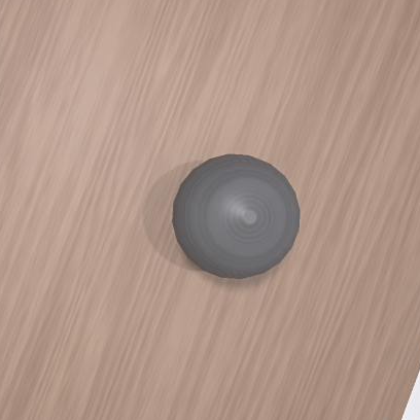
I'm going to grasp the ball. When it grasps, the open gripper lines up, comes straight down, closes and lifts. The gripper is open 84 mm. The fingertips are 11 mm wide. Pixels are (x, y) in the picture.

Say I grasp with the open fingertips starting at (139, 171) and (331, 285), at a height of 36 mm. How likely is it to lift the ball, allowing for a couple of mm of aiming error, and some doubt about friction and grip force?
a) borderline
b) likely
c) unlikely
a
